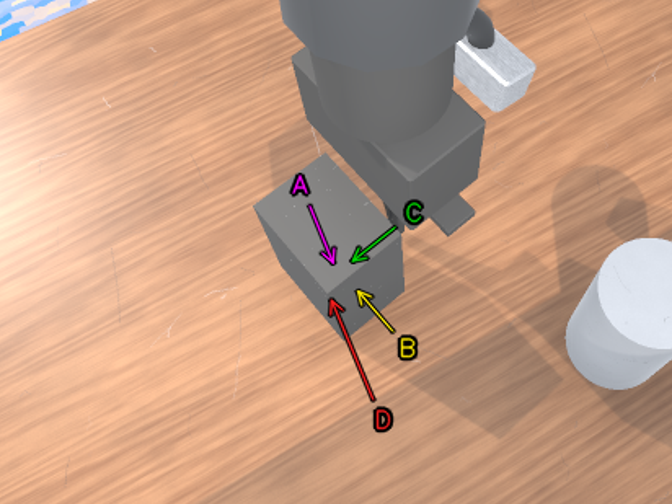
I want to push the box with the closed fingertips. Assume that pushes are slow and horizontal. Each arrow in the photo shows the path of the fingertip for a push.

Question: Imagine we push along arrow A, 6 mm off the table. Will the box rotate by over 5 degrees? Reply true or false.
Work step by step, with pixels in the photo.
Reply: The push goes from (309, 205) to (333, 262).
In the photo, it goes mostly down.
The center of mass is at (335, 252). Projected to the push's height, it's at (341, 275).
The push's line passes through the center of mass.
Pushing down, through the center of mass, slides it with almost no turn.
Answer: false
